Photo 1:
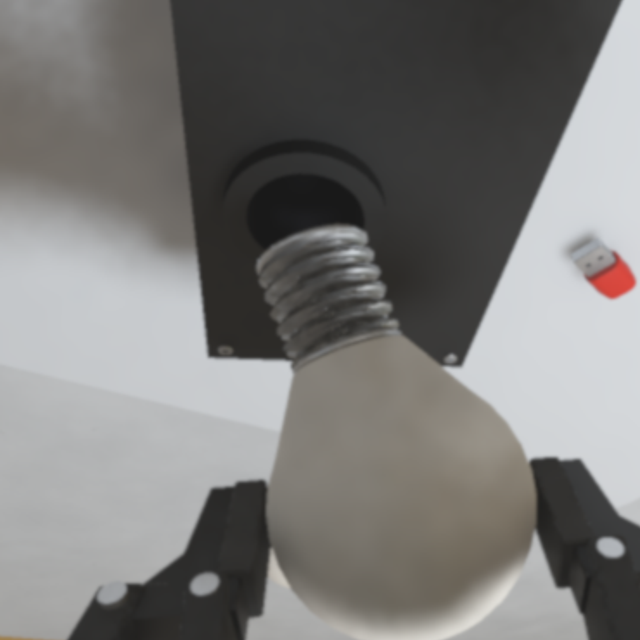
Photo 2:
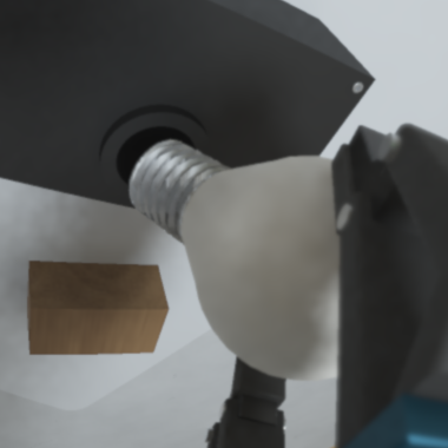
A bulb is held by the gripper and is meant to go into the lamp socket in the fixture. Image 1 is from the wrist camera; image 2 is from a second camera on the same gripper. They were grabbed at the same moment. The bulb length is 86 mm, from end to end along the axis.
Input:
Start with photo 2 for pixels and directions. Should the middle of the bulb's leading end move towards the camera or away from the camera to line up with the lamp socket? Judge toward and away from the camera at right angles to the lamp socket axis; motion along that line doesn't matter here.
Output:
Away
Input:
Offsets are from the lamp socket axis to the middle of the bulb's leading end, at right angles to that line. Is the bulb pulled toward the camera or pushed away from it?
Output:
pulled
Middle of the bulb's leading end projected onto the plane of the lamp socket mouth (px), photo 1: [310, 220]
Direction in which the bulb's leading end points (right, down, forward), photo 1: [-0.35, -0.93, 0.13]
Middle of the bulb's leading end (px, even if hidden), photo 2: [161, 177]
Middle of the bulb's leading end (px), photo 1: [310, 251]
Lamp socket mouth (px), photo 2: [156, 160]
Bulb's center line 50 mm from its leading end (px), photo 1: [387, 464]
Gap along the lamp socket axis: 9.9 mm
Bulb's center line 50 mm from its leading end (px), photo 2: [280, 252]
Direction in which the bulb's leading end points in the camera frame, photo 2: [-0.77, -0.38, 0.51]
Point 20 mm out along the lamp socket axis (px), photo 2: [167, 201]
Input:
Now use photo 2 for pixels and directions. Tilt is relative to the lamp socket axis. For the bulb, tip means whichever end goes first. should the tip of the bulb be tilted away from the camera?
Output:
no
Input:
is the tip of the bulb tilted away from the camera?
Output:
yes
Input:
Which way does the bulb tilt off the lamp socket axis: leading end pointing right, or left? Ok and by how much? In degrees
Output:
Left, 29 degrees
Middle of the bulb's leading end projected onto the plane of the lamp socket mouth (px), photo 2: [156, 157]
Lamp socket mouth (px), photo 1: [306, 221]
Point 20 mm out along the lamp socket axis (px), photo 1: [306, 286]
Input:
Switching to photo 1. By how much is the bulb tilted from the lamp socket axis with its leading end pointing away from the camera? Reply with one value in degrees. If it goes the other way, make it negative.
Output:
-24
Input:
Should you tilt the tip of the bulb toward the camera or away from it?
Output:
away
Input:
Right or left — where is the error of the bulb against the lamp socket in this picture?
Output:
Right
